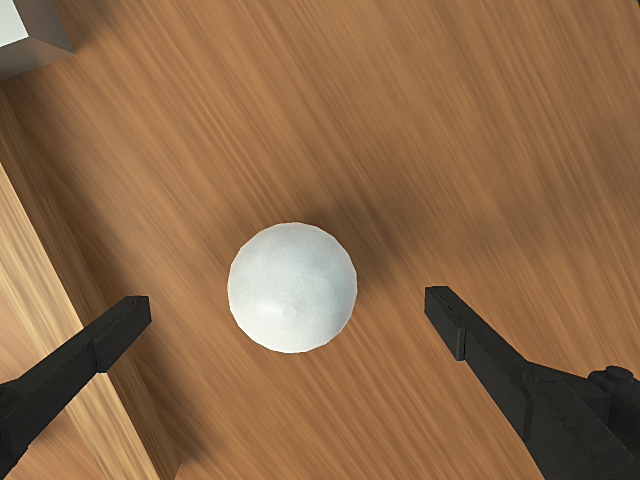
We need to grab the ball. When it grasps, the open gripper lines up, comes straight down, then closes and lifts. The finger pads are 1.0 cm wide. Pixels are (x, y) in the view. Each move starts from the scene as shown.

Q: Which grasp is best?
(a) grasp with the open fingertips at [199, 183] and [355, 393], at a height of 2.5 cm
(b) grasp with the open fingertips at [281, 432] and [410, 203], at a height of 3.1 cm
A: (a)

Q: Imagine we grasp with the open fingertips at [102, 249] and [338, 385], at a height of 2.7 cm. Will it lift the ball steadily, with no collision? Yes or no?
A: No

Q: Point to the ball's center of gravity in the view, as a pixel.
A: [293, 286]

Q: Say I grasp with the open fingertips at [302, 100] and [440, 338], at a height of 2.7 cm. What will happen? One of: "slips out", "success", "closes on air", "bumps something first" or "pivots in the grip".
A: closes on air

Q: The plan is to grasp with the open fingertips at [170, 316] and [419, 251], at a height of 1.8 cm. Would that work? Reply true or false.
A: true

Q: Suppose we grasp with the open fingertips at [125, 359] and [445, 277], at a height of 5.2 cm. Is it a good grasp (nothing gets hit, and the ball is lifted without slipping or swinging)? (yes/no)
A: no

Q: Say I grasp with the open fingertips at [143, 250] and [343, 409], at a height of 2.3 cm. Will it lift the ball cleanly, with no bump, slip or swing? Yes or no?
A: No

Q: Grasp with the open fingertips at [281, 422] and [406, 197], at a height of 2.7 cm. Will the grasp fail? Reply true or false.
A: true

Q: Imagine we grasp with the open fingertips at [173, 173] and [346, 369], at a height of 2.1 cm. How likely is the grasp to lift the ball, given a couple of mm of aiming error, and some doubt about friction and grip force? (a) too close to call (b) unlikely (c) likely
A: c
